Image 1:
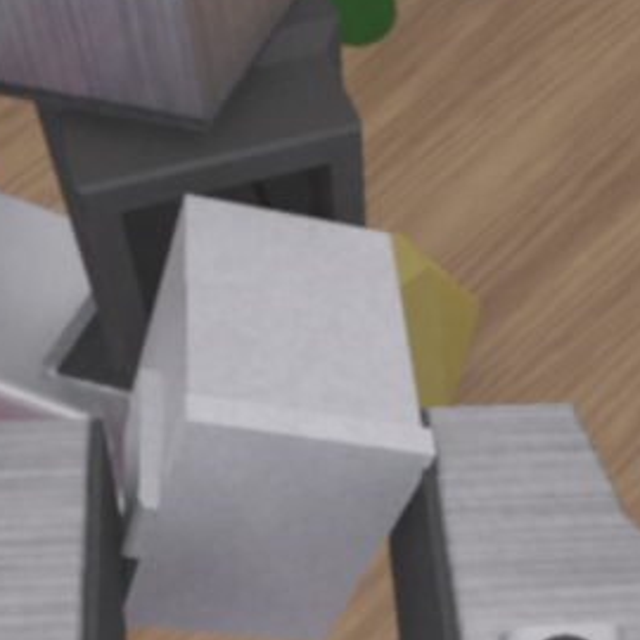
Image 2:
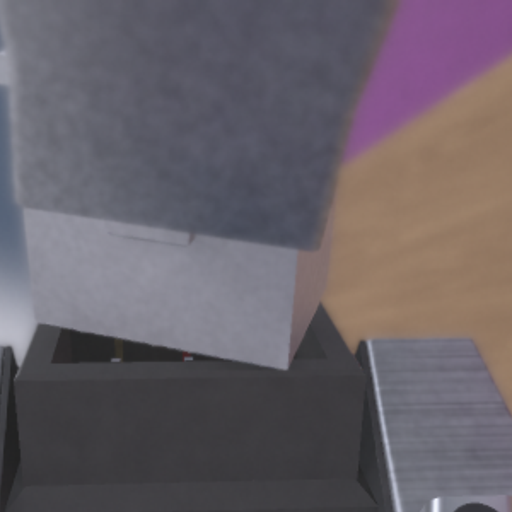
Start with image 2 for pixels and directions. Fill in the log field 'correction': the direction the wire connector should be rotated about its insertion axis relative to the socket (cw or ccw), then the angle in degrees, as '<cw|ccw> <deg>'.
ccw 21

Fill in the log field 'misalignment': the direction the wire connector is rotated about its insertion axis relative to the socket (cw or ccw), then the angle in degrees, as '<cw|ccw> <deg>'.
cw 21

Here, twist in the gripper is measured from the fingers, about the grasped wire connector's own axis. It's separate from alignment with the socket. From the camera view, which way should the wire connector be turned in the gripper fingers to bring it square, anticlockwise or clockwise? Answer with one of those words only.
anticlockwise

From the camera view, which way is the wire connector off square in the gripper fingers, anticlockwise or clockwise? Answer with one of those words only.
clockwise

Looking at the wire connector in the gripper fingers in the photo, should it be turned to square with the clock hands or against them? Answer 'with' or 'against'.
against

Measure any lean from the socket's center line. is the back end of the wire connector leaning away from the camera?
no
